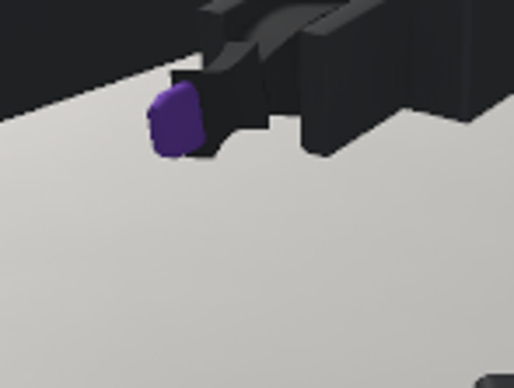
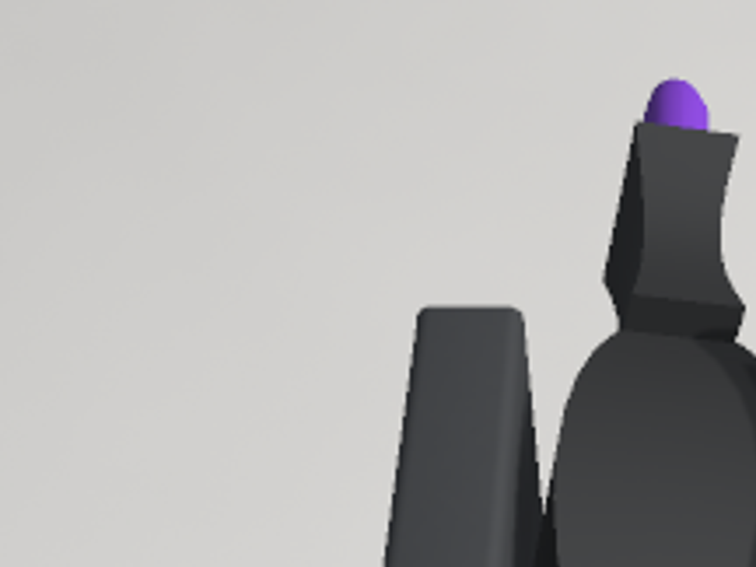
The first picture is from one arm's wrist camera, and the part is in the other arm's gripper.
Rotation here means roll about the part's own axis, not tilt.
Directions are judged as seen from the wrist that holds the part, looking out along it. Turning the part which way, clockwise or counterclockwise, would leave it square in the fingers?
Counterclockwise

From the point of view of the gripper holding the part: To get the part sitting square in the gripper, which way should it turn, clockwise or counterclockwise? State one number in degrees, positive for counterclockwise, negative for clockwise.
9.8

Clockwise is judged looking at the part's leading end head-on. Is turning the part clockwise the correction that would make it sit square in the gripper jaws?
Yes

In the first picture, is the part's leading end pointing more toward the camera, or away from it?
Toward

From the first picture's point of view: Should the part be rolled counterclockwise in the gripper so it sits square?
No
